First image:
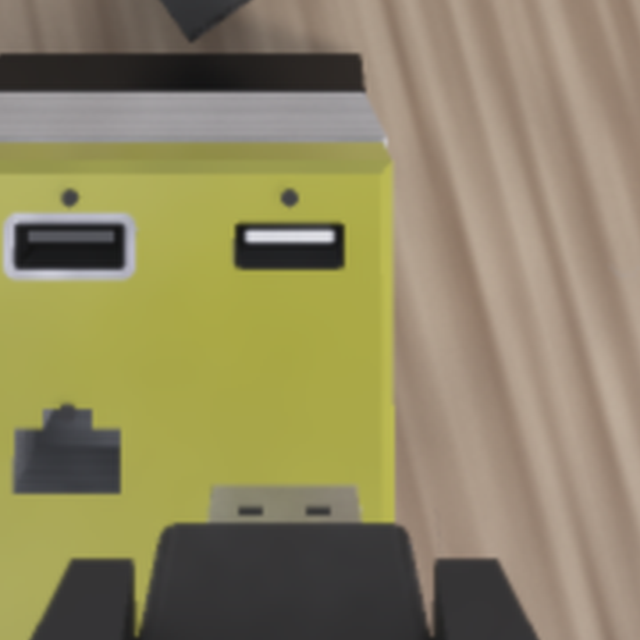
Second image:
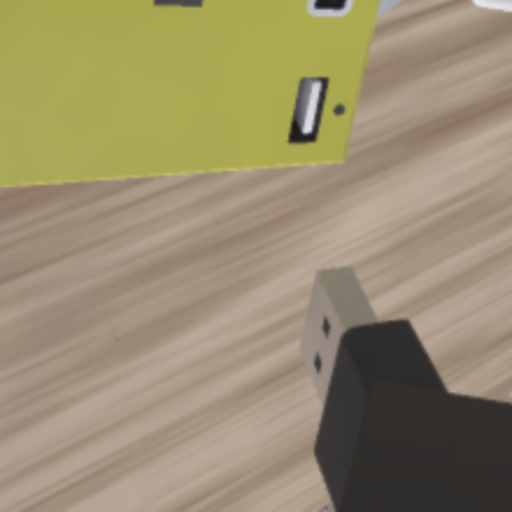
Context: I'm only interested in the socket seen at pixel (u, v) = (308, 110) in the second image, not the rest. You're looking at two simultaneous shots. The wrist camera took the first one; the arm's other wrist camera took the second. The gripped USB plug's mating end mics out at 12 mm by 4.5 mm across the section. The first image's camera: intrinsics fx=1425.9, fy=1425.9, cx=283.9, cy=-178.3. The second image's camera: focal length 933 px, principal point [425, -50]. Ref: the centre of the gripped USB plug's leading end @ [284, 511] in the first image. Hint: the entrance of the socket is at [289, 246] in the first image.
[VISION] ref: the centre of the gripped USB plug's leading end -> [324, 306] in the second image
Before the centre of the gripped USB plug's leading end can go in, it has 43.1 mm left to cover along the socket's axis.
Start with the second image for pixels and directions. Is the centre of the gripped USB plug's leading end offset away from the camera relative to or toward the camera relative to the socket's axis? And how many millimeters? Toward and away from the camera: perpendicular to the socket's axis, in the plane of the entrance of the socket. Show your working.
Tip at [324, 306], socket at [308, 110]
Gap along the axis ≈ 43.1 mm
Pushed straight in, it lands at [235, 110]
Its miss has a component of 34.4 px toward the camera
Scale that way ≈ 4.97 px/mm
Offset = 34.4 / 4.97 = 6.9 mm
So: Toward, 6.9 mm

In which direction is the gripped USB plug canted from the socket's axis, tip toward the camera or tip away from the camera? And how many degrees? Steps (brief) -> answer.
If it were straight, the gripped USB plug would be seen about 49° from end-on
It's seen about 49° from end-on
Its rear end leans 49 - 49 = 0°
So: 0 degrees

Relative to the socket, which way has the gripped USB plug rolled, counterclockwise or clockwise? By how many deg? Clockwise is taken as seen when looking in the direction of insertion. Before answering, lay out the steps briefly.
Across its tip, its midline runs from [306, 309] to [341, 304]
Matched to the socket, that would run from [306, 309] to [341, 304]
So it's rolled about 0°
So: 0 degrees
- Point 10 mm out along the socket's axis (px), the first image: [290, 266]
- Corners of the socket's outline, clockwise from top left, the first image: [233, 222], [345, 222], [345, 269], [233, 269]
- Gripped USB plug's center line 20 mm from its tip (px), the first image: [284, 629]
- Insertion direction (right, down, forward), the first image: [0.00, 0.08, 1.00]
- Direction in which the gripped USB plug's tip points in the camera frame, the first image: [0.00, 0.08, 1.00]
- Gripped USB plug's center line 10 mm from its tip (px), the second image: [353, 371]
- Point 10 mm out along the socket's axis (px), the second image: [328, 145]
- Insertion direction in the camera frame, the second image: [-0.41, -0.40, 0.82]
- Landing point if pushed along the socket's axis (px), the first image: [284, 357]

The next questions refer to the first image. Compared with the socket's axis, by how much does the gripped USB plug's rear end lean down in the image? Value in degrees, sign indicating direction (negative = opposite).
0
